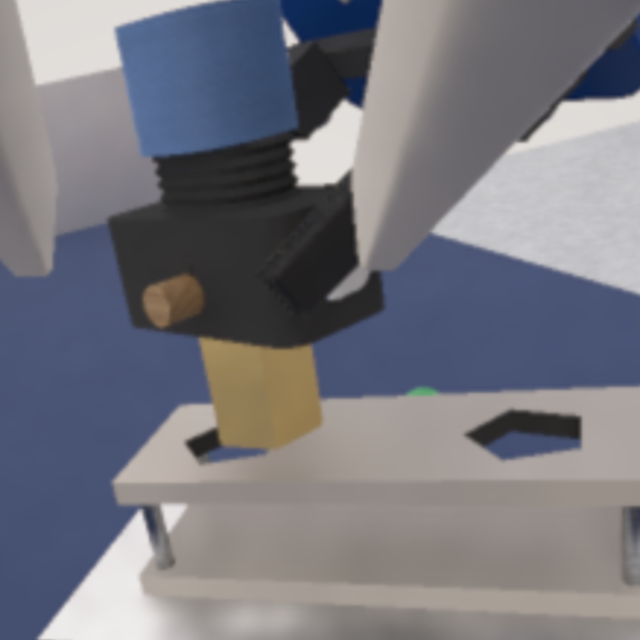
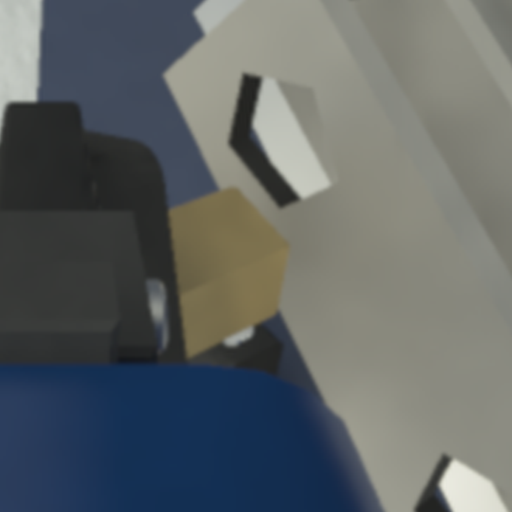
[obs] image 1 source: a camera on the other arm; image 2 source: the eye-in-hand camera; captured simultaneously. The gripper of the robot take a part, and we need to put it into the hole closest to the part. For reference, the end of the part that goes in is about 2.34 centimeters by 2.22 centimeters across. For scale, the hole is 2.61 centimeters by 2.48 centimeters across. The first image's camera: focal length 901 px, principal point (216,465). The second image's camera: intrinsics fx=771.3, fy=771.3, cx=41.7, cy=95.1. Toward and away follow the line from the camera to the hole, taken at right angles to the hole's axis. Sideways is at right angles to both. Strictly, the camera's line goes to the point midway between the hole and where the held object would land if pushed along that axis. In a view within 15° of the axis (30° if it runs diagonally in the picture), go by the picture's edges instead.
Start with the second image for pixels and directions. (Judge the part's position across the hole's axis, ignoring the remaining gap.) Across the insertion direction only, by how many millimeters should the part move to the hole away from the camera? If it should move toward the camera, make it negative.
-11.3 mm
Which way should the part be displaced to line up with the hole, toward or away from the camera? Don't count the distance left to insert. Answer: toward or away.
toward
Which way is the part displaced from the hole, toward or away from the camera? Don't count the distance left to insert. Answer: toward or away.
away
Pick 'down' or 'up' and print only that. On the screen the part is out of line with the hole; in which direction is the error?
down
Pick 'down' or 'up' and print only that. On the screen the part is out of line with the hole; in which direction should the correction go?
up
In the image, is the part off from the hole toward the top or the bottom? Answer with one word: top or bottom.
bottom
